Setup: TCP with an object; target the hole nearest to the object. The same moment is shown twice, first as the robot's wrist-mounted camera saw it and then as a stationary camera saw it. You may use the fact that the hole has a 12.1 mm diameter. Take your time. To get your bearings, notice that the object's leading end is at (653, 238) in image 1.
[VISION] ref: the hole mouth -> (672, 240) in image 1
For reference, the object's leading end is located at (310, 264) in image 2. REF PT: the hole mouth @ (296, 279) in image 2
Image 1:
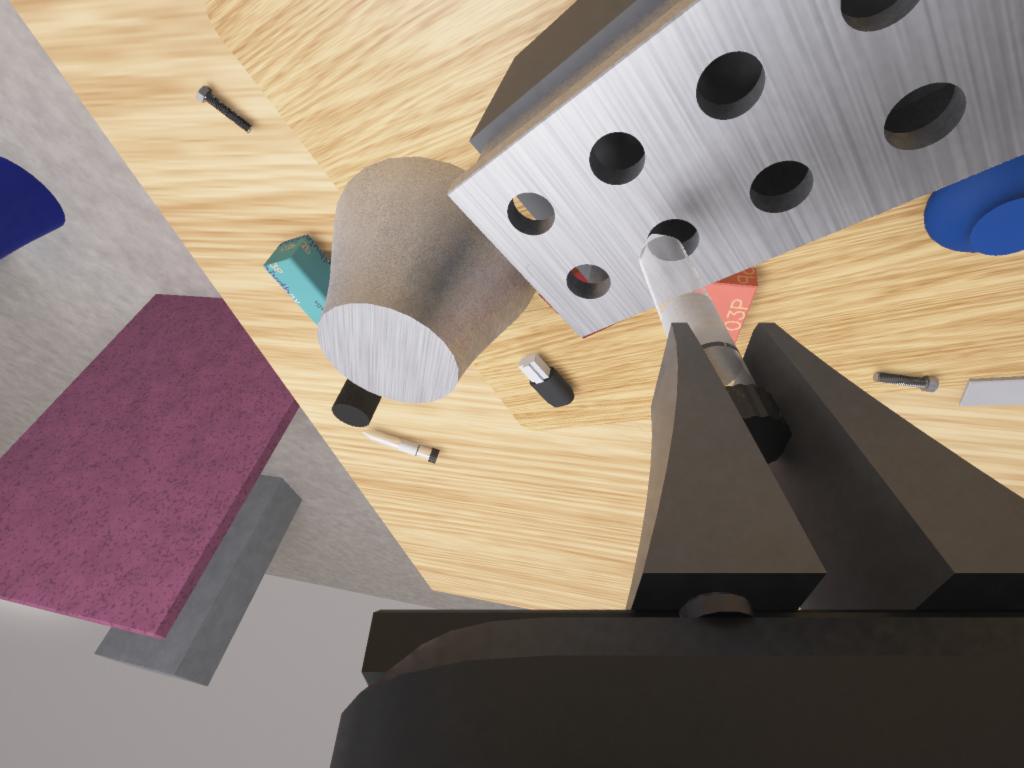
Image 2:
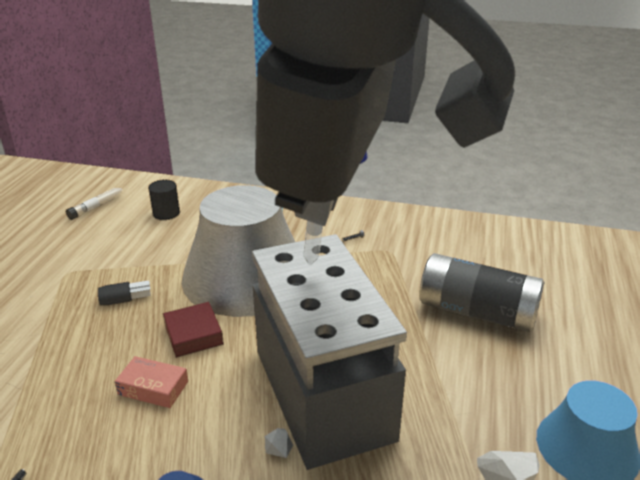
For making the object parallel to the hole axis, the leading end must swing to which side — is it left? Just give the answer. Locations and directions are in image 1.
no
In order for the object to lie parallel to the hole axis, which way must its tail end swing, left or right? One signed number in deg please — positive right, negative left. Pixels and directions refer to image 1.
-13.8
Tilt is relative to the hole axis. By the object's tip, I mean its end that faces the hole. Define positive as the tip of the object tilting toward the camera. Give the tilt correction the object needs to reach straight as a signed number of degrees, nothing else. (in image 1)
8.4
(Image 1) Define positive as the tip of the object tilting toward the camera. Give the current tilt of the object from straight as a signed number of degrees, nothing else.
-8.4
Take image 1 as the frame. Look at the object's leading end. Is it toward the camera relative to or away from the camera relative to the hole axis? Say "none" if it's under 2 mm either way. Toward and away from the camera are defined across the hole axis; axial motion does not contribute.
toward
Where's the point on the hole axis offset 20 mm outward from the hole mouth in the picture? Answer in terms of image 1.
(670, 295)
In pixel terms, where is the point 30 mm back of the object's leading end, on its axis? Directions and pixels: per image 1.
(687, 314)
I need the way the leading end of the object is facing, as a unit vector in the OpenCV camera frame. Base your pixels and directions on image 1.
[0.00, -0.66, 0.75]
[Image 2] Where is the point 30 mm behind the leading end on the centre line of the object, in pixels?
(314, 230)
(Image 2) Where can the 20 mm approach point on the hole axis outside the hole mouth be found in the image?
(295, 252)
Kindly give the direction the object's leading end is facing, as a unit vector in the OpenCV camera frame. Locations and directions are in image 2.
[-0.09, 0.66, 0.74]
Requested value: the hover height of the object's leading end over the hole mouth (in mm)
9.6 mm
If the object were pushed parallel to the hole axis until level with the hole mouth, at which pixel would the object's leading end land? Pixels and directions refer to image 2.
(310, 277)
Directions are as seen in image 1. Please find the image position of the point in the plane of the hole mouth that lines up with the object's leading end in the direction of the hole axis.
(655, 214)
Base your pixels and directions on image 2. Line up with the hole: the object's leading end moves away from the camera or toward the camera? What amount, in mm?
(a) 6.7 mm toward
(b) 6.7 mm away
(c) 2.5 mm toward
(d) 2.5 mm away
c
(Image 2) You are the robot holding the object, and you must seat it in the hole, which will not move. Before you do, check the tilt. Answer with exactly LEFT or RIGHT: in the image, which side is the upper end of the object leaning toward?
RIGHT
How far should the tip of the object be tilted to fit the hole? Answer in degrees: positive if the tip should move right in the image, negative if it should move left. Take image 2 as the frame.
+4.7°
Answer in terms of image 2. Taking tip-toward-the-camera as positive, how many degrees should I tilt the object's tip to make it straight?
15.4 degrees
